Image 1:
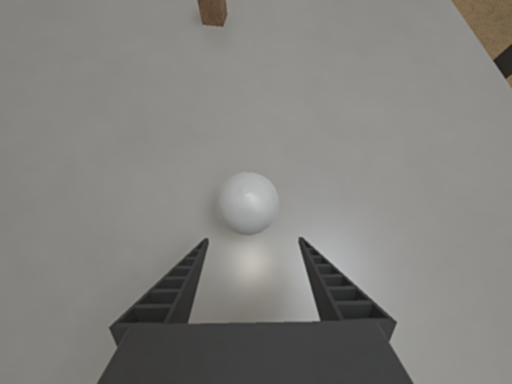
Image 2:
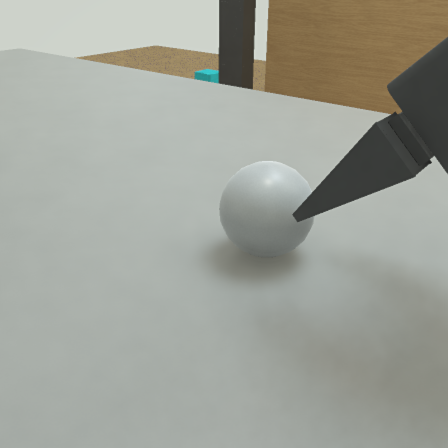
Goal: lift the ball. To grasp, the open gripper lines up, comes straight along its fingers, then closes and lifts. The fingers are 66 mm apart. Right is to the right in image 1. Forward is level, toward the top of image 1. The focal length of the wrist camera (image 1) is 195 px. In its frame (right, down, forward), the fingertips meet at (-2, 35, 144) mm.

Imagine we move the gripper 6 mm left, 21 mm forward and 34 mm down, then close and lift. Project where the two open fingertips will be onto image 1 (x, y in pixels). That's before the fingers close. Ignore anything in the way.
(212, 223) and (282, 222)

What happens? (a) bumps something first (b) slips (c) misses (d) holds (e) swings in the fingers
b
